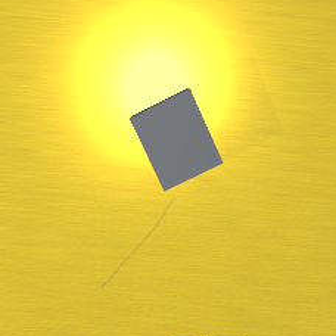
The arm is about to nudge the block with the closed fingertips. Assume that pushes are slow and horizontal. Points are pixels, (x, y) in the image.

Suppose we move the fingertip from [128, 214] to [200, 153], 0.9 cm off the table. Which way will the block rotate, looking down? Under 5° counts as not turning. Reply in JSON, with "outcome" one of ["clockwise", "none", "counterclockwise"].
{"outcome": "counterclockwise"}
